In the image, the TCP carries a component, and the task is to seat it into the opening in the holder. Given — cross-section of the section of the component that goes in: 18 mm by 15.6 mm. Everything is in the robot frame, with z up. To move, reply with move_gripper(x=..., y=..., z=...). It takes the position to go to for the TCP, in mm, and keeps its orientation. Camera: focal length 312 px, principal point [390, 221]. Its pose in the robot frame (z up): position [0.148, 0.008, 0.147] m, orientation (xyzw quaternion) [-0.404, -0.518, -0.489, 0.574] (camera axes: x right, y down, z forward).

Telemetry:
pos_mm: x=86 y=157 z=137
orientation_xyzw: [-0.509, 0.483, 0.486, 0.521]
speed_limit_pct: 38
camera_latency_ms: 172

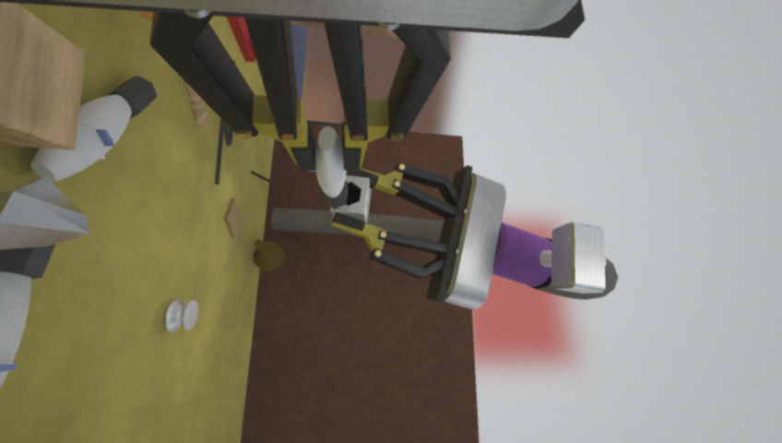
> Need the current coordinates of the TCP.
x=86 y=157 z=137

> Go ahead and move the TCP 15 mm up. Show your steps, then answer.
Now at x=86 y=157 z=137
Move by x=0 y=0 z=15
x: 86 + 0 = 86
y: 157 + 0 = 157
z: 137 + 15 = 152
Final answer: move_gripper(x=86, y=157, z=152)
